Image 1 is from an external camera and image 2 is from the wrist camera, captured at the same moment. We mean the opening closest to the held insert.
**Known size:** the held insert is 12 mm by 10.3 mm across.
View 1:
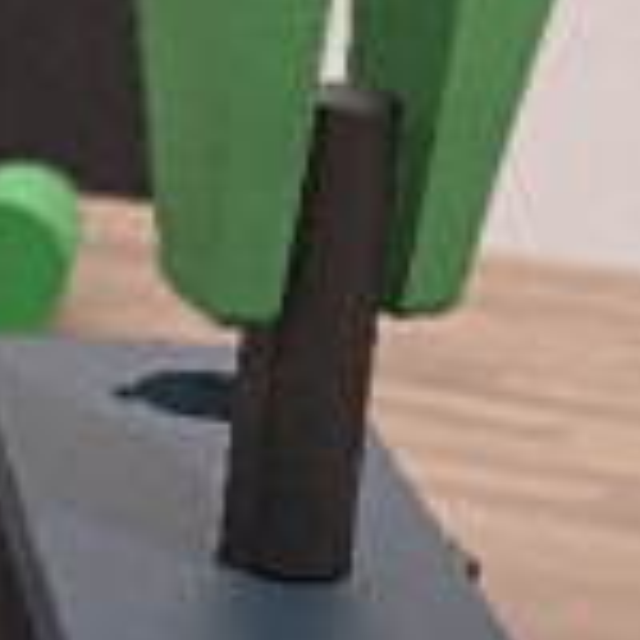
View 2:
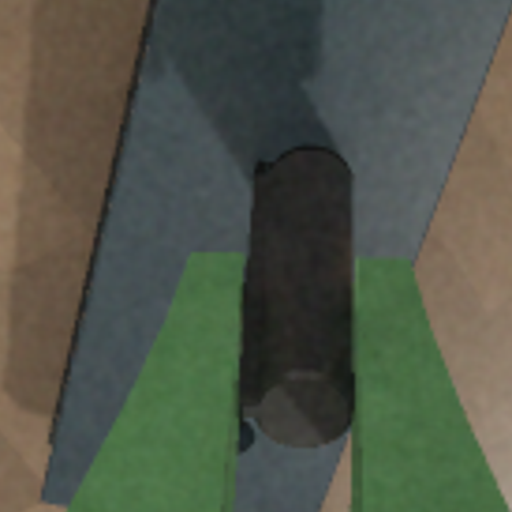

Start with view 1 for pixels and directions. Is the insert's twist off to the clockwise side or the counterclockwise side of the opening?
counterclockwise
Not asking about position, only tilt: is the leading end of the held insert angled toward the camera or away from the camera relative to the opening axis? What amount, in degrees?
0°
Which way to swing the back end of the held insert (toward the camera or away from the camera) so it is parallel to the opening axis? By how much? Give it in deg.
0°
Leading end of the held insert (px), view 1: [293, 560]
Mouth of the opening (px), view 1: [292, 561]
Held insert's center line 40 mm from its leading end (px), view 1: [339, 124]
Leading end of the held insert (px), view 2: [310, 183]
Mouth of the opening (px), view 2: [310, 182]
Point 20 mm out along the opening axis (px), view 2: [308, 279]
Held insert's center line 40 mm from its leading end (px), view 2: [304, 395]
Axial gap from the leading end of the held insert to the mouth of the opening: 0 mm
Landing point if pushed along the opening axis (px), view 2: [310, 182]
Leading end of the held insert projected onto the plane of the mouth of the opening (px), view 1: [293, 562]
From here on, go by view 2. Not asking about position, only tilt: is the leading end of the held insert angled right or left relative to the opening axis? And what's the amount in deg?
0°
